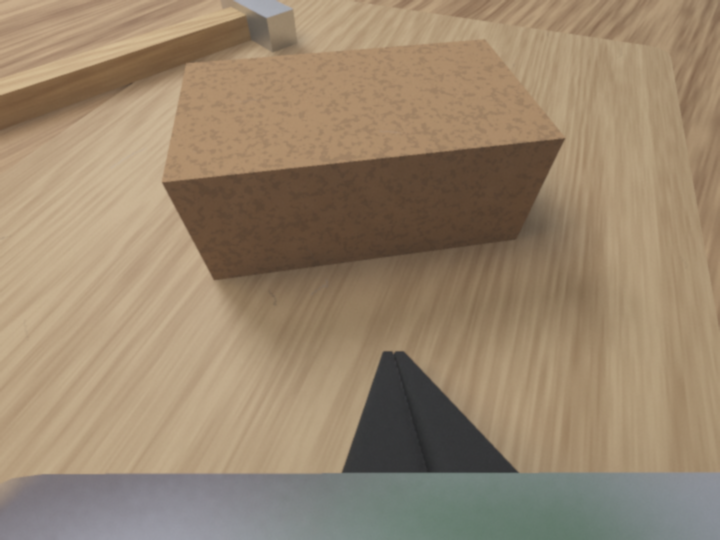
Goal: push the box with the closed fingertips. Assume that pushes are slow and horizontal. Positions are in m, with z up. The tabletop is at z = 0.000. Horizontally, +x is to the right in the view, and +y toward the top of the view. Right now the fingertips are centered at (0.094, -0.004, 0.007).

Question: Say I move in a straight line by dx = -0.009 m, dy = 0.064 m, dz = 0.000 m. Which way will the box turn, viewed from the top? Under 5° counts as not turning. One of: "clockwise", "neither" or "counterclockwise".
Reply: neither

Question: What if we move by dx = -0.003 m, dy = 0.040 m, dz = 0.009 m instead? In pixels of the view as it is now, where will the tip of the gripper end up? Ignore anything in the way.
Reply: (380, 250)

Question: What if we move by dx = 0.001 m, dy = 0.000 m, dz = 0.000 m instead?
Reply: (397, 366)

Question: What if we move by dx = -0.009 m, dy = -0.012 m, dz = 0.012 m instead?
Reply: (366, 390)
